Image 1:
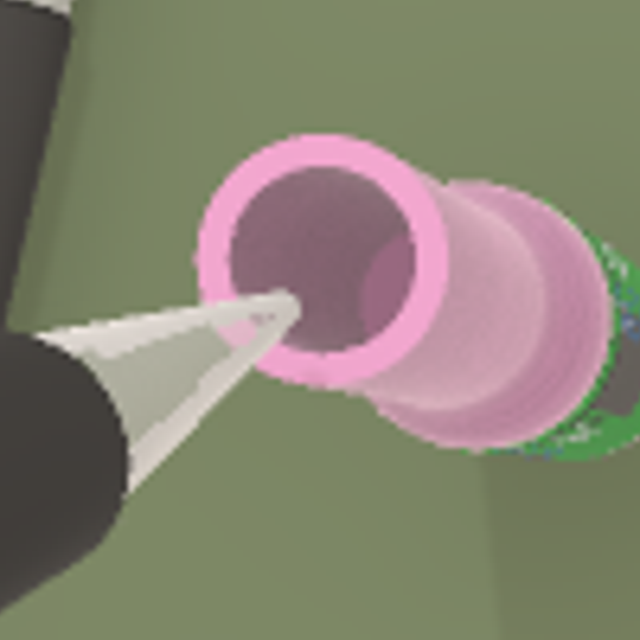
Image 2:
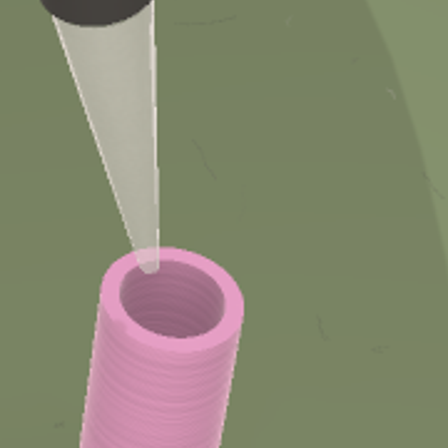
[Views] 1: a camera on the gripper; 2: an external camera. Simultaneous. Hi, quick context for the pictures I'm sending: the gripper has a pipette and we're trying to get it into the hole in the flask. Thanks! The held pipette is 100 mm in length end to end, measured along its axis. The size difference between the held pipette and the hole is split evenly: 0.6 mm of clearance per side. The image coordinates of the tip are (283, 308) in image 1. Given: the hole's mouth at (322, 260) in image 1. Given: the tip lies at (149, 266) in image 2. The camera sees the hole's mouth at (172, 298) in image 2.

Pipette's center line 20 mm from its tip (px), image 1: (177, 364)
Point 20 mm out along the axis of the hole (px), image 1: (251, 233)
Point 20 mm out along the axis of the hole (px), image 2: (192, 171)
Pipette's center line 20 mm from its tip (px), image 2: (128, 147)
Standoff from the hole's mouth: 6.5 mm
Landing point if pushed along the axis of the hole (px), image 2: (143, 306)
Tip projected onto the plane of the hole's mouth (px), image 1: (305, 314)
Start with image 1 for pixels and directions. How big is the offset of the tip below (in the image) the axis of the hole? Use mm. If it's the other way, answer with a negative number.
3.6
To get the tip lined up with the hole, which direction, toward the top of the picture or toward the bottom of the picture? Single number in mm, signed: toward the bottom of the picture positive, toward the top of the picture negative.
-3.6
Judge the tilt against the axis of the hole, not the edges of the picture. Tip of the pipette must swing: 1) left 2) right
1
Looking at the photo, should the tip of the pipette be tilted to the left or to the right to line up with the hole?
To the left.
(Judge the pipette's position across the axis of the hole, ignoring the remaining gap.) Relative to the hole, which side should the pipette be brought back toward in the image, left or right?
Right
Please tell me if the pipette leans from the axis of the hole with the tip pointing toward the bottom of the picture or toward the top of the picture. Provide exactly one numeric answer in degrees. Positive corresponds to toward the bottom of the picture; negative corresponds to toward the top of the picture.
-13
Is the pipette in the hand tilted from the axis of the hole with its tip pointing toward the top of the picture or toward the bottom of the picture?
Up
